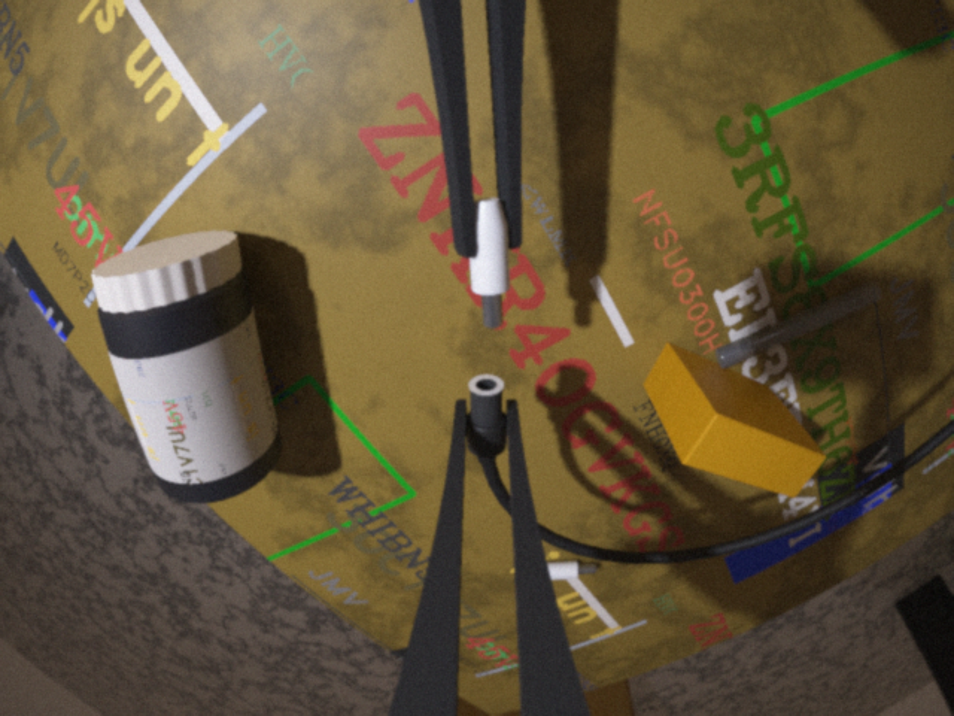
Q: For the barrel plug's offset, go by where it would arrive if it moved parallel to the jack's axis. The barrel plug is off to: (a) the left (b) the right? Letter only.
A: b

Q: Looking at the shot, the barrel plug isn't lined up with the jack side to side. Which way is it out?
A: Right

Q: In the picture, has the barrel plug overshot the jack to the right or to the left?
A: It has overshot to the right.

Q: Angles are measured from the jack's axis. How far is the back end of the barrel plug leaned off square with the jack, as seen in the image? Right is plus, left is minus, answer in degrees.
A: -3°

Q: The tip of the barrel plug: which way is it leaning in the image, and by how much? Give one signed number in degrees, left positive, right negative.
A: -3°

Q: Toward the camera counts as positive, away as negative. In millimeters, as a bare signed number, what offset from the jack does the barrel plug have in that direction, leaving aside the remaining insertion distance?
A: -2

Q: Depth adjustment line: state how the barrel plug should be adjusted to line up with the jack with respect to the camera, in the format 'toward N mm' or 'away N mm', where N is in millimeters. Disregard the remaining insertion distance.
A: toward 2 mm

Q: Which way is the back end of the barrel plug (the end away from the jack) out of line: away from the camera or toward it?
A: Away from the camera

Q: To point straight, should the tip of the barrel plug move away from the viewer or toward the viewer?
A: away

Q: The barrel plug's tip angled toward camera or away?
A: toward
